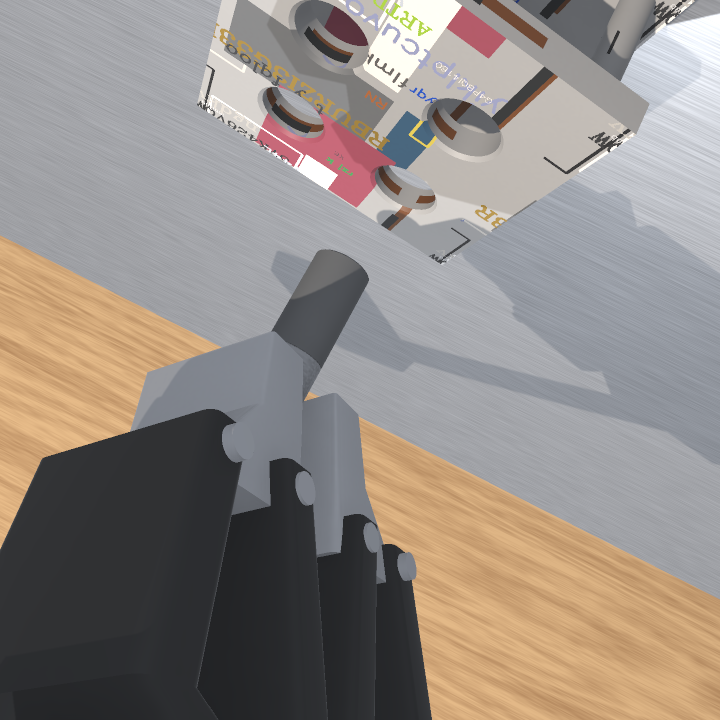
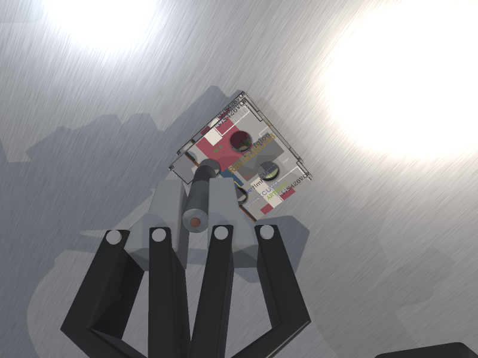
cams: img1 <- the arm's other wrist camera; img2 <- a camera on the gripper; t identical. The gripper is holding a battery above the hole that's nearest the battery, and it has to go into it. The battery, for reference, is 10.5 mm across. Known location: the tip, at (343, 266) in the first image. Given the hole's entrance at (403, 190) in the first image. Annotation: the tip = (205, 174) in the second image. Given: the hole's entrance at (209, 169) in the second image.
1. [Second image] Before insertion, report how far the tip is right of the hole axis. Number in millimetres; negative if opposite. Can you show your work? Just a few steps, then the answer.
Tip at (205, 174), hole at (209, 169)
Gap along the axis ≈ 17.2 mm
Pushed straight in, it lands at (208, 162)
Its miss has a component of 2.4 px left
Scale that way ≈ 1.81 px/mm
Offset = 2.4 / 1.81 = 1.3 mm
So: -1.3
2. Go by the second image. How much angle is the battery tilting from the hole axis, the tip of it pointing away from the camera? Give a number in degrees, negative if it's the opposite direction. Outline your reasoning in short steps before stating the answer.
If it were straight, the battery would be seen about 24° from end-on
It's seen about 24° from end-on
Its back end leans 24 - 24 = 0°
So: 0
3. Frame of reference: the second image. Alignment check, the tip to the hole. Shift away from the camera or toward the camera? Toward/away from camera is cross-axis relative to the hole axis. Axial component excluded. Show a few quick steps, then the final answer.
The second image: tip at (205, 174), hole at (209, 169)
The first image: tip at (343, 266), hole at (403, 190)
Let g be the gap along the axis, d the offset away from the second image's camera, and s the offset to the right in the second image
s ≈ -1.3 mm
In the second image it looks 3.0 mm out along the axis: 0.39 g + 0.92 d + 0.01 s = 3.0
In the first image it looks 16.3 mm out along the axis: 0.86 g - 0.22 d - 0.45 s = 16.3
Solving: g = 17.2 mm, d = -4.0 mm
So: away
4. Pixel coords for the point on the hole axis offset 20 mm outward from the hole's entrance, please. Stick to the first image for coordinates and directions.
(353, 281)
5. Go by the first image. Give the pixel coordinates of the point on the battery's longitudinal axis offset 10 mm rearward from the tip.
(317, 312)
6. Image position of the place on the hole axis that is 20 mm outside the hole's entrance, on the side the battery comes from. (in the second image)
(206, 184)
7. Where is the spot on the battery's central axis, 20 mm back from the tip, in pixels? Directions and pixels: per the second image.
(201, 192)
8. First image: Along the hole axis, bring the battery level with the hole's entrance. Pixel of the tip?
(385, 190)
